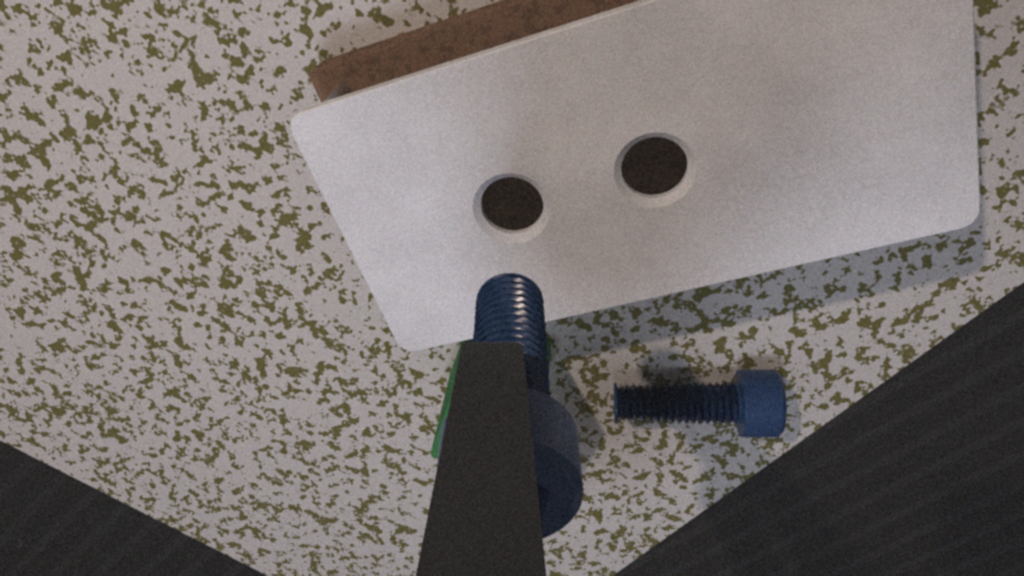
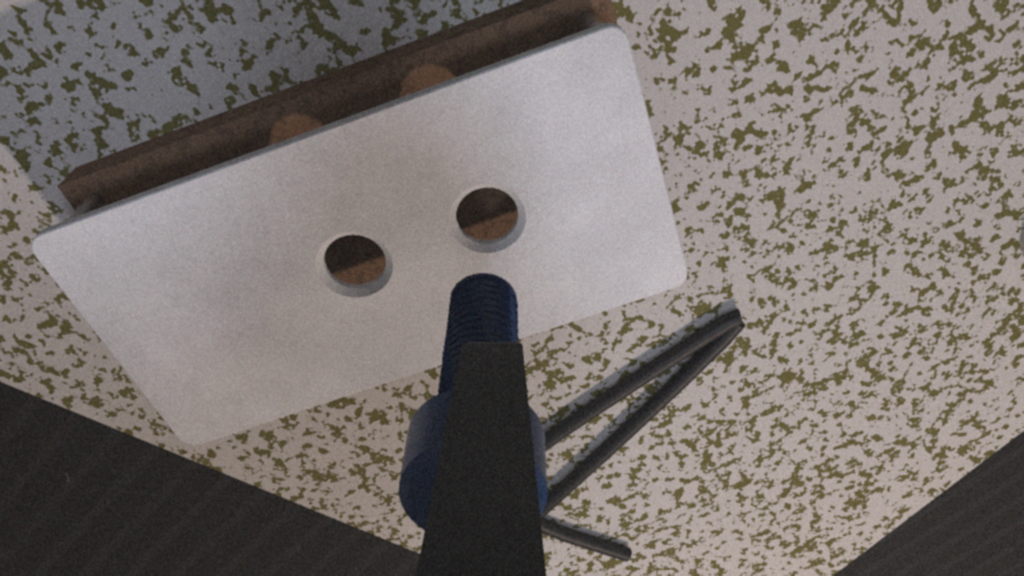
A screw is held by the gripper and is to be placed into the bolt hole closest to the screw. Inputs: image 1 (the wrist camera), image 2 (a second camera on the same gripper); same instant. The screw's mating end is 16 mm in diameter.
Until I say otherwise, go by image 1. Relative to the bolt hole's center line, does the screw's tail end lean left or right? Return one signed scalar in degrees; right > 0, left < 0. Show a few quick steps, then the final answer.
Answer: Leading end at [509, 300]
10 mm back along its center line: [509, 325]
If it were straight, that would be at [505, 325]
The difference has a component of 3.9 px right
At about 4.56 px/mm, that's 3.9 / 4.56 = 0.9 mm
Its tail end leans asin(0.9 / 10) = 5° that way, so its leading end points left
Final answer: 5

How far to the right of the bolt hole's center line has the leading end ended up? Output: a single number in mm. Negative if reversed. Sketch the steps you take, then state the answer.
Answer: Leading end at [509, 300], bolt hole at [511, 209]
Gap along the axis ≈ 43.6 mm
Pushed straight in, it lands at [524, 213]
Its miss has a component of 13.3 px right
Scale that way ≈ 3.62 px/mm
Offset = 13.3 / 3.62 = 3.7 mm
Final answer: 3.7
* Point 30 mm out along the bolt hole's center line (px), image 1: [500, 264]
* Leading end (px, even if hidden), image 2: [483, 300]
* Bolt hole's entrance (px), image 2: [487, 219]
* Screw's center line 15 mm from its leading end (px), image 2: [481, 338]
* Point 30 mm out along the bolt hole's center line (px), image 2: [495, 274]
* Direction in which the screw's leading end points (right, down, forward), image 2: [0.00, -0.53, 0.85]
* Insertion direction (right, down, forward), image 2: [-0.09, -0.52, 0.85]
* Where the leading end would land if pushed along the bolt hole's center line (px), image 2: [474, 215]
